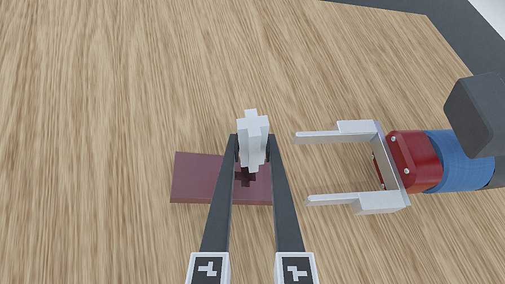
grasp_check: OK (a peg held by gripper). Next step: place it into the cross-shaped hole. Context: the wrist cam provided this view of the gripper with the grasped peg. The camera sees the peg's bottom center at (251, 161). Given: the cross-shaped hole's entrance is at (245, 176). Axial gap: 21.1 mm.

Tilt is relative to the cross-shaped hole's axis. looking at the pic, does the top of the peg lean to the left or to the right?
left
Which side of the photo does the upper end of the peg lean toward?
The left.
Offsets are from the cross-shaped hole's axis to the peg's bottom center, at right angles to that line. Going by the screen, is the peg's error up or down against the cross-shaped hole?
The error is up on the screen.
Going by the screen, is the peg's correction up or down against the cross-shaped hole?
The correction is down on the screen.
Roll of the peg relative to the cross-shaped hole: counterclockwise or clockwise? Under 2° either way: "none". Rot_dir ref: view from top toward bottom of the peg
Counterclockwise
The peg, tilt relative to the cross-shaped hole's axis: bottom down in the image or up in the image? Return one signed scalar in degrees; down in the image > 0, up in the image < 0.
-2.7
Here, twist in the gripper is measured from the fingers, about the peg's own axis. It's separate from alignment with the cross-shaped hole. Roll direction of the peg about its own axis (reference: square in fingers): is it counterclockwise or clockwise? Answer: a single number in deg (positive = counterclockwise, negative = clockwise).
8.8
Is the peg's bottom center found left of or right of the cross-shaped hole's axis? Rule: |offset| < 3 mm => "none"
none
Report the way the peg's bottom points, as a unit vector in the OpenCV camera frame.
[-0.01, 0.44, 0.90]
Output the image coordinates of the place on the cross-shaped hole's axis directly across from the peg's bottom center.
(252, 167)
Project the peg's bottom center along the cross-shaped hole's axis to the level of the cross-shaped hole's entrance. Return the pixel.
(245, 170)
